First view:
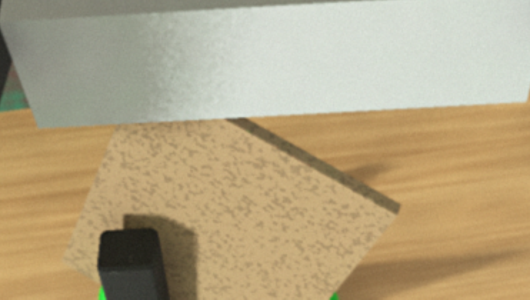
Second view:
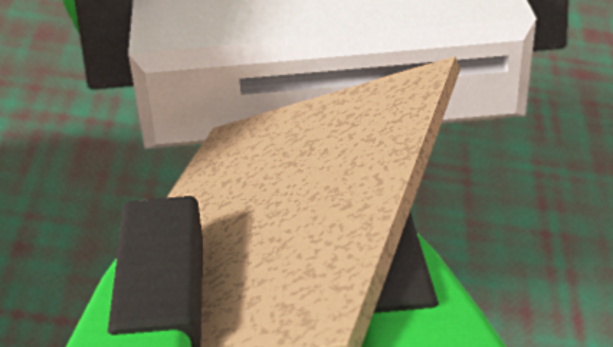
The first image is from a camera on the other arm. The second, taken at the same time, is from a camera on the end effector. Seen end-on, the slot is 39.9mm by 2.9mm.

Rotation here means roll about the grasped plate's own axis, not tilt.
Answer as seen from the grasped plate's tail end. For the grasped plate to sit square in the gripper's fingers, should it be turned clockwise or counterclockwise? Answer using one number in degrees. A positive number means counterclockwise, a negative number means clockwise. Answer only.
-24.4

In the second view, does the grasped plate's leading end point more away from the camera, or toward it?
Away
